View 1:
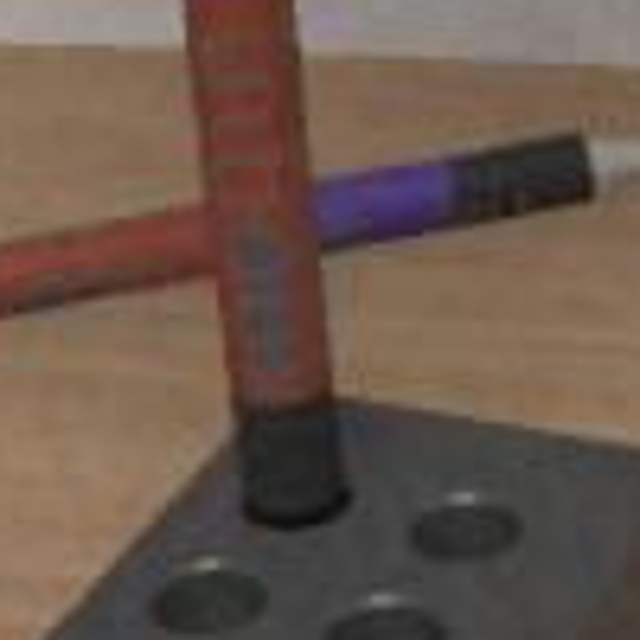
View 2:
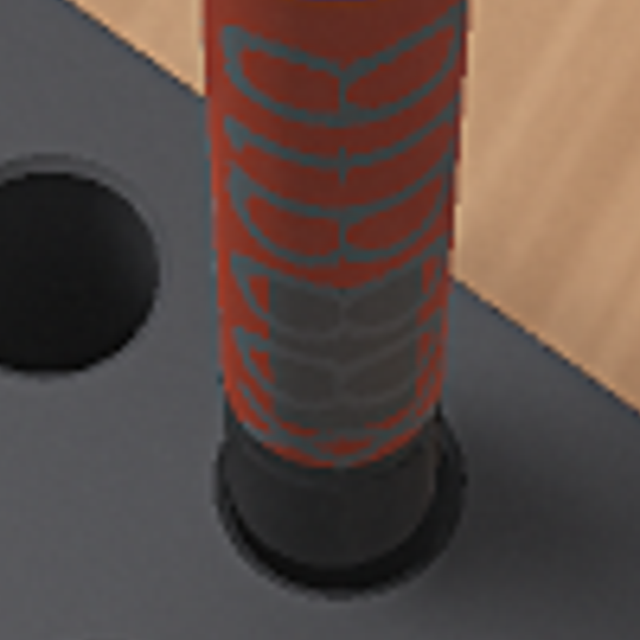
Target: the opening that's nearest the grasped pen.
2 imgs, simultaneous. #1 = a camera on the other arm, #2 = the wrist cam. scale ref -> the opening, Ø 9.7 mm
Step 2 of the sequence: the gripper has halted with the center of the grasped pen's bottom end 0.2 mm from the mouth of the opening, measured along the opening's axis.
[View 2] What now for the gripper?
It's lined up and straight, so slide it straight in.
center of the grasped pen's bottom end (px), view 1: [294, 496]
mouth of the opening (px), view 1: [295, 495]
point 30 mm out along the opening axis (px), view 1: [261, 188]
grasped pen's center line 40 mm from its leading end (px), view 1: [246, 76]
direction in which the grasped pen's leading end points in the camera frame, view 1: [0.01, 0.85, 0.53]
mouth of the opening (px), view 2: [339, 482]
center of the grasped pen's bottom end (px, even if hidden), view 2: [331, 477]
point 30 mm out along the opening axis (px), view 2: [339, 165]
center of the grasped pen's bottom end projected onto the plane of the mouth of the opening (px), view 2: [331, 479]
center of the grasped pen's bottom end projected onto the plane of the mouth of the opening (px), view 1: [295, 498]
